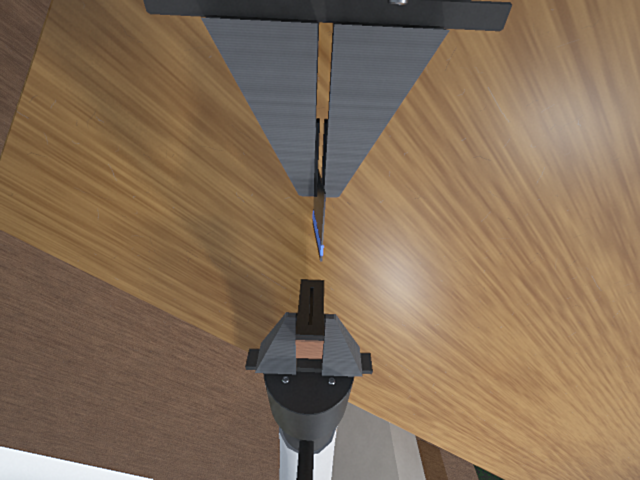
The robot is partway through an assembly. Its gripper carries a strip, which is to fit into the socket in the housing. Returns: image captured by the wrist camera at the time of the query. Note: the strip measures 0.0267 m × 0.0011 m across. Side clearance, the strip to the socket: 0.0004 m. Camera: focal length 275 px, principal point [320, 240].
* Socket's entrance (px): [311, 304]
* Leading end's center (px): [317, 241]
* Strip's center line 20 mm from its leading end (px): [318, 208]
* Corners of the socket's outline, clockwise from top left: [310, 287], [313, 287], [311, 324], [308, 324]
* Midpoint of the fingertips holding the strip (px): [318, 194]
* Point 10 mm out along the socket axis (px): [311, 294]
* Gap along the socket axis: 52.0 mm
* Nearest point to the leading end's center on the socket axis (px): [313, 240]
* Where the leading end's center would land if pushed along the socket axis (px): [314, 305]
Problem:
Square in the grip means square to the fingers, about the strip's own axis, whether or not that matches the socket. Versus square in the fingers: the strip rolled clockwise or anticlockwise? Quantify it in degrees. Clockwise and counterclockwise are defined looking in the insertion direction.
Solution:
10 degrees anticlockwise
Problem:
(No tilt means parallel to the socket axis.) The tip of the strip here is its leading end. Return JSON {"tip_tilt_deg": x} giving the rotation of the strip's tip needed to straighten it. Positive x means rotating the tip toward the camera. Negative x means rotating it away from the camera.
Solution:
{"tip_tilt_deg": 2}
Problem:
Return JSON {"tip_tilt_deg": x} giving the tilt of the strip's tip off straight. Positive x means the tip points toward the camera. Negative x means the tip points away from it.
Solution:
{"tip_tilt_deg": -2}
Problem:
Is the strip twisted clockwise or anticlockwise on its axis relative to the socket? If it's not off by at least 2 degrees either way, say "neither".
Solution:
Anticlockwise
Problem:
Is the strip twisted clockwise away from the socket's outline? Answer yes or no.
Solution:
No
